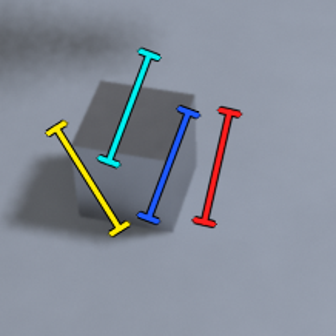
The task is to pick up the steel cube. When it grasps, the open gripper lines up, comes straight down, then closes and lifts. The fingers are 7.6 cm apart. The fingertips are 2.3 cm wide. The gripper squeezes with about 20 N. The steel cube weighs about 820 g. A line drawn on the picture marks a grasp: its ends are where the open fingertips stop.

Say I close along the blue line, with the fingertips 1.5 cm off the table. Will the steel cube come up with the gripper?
Yes
